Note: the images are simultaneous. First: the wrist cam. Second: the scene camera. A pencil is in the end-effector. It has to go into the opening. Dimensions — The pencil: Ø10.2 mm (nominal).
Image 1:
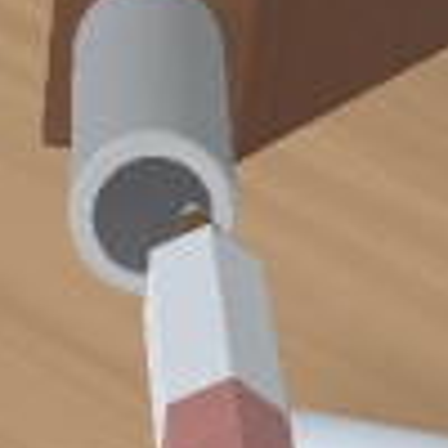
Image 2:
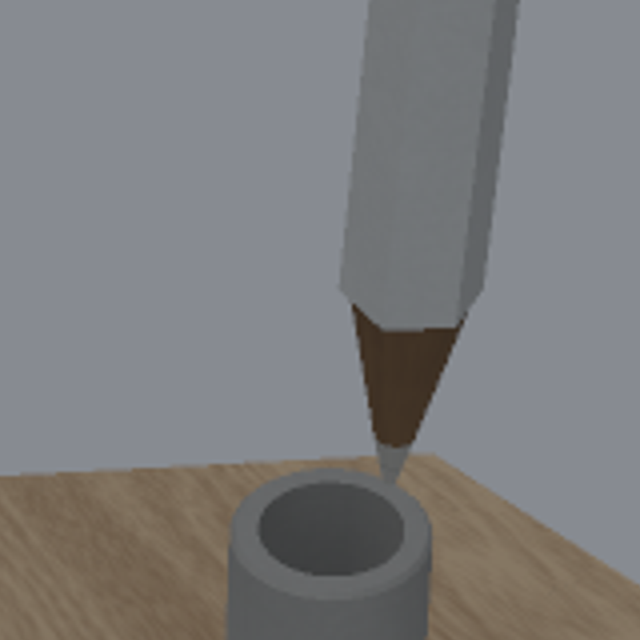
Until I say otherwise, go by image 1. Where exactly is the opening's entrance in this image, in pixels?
(153, 217)

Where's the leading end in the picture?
(191, 209)

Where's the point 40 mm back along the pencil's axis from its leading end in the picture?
(217, 404)

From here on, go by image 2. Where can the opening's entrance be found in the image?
(331, 529)

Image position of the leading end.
(389, 480)

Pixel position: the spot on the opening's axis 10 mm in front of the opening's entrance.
(337, 419)

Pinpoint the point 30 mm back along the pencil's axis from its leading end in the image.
(428, 140)

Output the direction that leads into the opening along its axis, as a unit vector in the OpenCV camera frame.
[-0.08, 0.87, 0.49]

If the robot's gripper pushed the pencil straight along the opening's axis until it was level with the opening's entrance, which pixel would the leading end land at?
(385, 551)

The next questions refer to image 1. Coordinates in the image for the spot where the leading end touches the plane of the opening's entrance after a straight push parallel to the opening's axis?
(190, 179)

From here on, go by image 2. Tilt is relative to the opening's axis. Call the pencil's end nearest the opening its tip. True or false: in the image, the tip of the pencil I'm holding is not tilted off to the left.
False

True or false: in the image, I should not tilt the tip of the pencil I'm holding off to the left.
True

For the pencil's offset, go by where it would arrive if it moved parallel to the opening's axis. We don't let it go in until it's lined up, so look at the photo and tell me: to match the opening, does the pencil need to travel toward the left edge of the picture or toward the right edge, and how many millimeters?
Toward the left edge, 4.0 mm

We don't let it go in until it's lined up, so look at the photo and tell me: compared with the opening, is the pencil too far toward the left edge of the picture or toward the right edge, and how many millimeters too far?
Toward the right edge, 4.0 mm

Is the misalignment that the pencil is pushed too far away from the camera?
No

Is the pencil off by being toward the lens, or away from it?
Toward the lens, 2.3 mm.

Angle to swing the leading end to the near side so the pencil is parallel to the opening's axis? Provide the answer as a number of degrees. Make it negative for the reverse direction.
1
